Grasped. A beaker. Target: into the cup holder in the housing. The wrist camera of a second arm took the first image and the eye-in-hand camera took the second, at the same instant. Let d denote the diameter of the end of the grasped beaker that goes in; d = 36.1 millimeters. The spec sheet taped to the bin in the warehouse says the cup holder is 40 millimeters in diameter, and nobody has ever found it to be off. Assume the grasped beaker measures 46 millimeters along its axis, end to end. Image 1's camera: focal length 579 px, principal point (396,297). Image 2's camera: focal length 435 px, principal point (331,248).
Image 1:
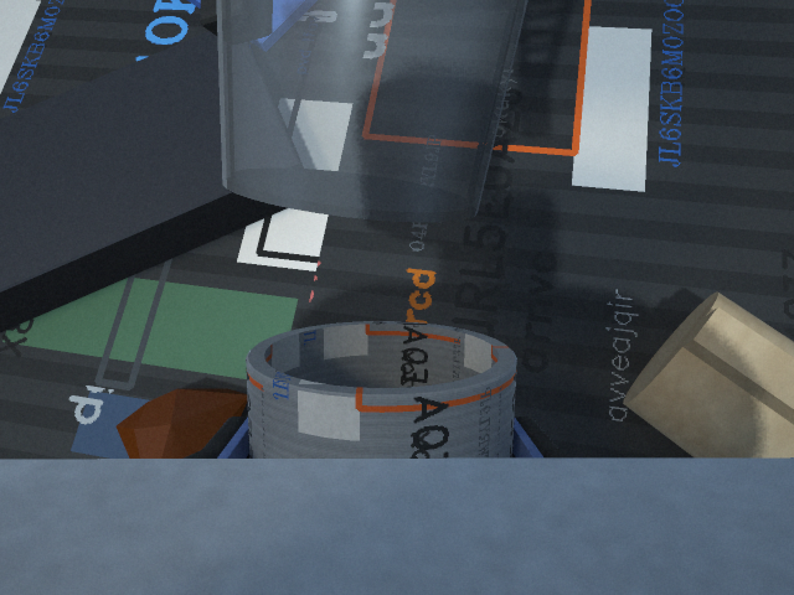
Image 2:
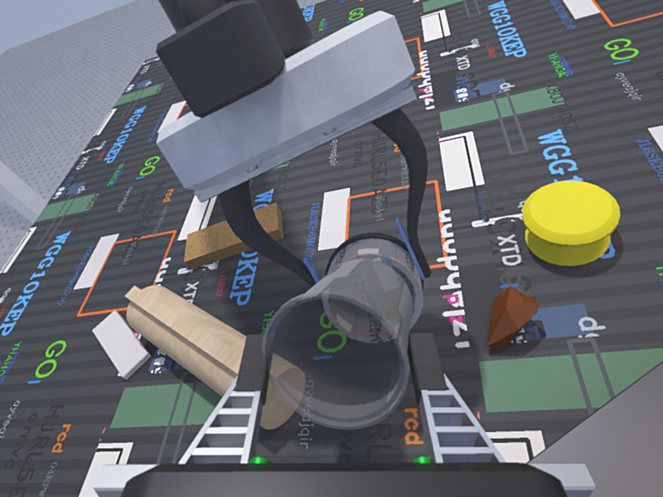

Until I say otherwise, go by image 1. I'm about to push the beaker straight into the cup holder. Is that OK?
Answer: No. Swing the beaker's tail end 6° left and 8° to the far side, pivoting on its leading end. Shift the beaker 5 mm right and 12 mm to the far side. Then push it straight in.
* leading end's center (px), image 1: (352,194)
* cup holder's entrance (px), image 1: (382,349)
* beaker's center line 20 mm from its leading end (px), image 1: (368,44)
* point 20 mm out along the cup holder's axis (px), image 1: (382,234)
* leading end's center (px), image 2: (365,302)
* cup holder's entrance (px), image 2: (371,300)
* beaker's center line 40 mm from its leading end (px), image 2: (336,354)
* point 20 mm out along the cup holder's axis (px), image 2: (369,323)
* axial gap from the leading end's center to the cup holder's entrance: 27 mm
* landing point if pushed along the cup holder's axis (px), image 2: (369,274)
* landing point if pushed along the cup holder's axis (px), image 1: (353,371)
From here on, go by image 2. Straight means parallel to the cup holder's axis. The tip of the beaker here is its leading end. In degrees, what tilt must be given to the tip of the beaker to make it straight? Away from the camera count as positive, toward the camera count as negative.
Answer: -4°
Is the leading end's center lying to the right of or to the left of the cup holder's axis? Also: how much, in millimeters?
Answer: left, 2 mm
